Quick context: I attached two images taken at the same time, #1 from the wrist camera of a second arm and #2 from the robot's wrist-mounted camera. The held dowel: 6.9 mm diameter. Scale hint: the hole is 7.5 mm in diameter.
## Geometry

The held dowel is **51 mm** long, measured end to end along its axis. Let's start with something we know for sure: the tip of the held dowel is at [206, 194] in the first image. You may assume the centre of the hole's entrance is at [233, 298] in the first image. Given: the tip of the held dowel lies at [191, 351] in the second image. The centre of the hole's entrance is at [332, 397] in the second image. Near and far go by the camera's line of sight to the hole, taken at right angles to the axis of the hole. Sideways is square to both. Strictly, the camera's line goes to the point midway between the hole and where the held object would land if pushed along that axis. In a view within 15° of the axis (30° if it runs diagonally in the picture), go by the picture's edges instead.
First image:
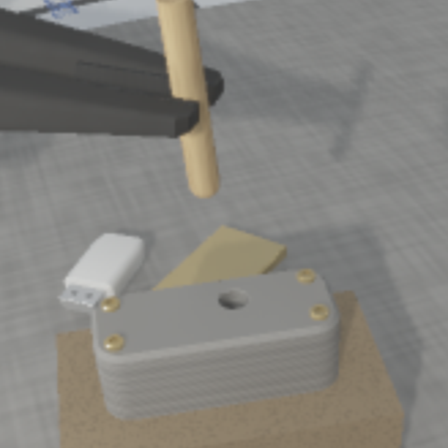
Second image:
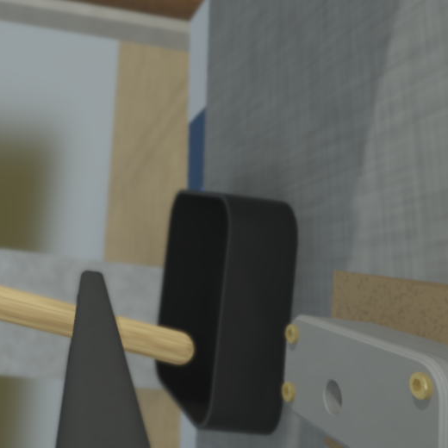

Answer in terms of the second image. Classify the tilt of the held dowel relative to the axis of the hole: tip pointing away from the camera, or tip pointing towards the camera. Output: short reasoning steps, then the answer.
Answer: If it were straight, the held dowel would be seen about 70° from end-on
It's seen about 65° from end-on
Its tail end leans 70 - 65 = 5° towards the camera, so its tip points away from the camera
Answer: Away

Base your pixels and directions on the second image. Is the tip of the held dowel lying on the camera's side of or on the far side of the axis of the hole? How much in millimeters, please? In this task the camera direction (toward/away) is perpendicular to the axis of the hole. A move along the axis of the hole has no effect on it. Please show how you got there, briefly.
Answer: The second image: tip at [191, 351], hole at [332, 397]
The first image: tip at [206, 194], hole at [233, 298]
Let g be the gap along the axis, d the offset away from the second image's camera, and s the offset downward in the second image
s ≈ -7.0 mm
In the second image it looks 28.8 mm out along the axis: 0.86 g + 0.51 d + 0.01 s = 28.8
In the first image it looks -4.3 mm across the axis (right is positive): 0.95 d - 0.31 s = -4.3
Solving: g = 37.6 mm, d = -6.8 mm
Answer: Camera's side, 6.8 mm

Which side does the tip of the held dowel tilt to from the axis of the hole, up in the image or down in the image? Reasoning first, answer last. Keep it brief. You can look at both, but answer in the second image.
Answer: Tip at [191, 351]
30 mm back along its center line: [66, 319]
If it were straight, that would be at [60, 338]
The difference has a component of 18.6 px up in the image
At about 4.87 px/mm, that's 18.6 / 4.87 = 3.8 mm
Its tail end leans asin(3.8 / 30) = 7° that way, so its tip points down in the image
Answer: Down
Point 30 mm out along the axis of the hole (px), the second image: [212, 386]
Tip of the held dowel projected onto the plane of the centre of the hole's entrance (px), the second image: [346, 366]
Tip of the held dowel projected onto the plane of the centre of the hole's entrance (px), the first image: [217, 322]

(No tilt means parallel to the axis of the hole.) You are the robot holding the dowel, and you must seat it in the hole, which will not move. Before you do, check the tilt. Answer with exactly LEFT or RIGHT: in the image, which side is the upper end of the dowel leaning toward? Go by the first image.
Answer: LEFT

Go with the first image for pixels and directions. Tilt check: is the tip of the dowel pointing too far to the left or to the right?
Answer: right
